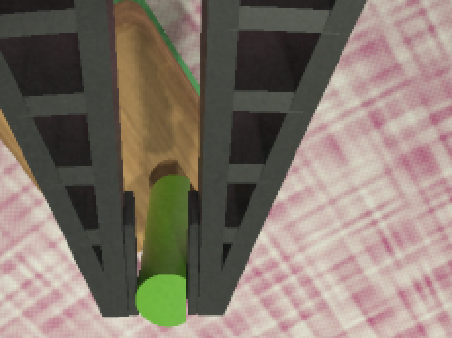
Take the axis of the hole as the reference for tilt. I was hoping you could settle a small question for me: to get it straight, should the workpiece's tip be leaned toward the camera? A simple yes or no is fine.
No
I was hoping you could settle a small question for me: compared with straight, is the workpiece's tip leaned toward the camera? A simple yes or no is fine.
Yes
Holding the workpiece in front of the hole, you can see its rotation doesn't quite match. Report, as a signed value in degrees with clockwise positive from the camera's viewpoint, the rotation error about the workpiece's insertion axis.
+29 degrees
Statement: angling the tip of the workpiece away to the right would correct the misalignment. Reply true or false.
false
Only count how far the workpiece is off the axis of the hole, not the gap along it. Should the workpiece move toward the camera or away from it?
away
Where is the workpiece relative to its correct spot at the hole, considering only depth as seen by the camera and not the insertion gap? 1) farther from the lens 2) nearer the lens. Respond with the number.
2
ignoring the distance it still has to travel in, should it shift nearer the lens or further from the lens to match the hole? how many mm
further from the lens, 1.4 mm
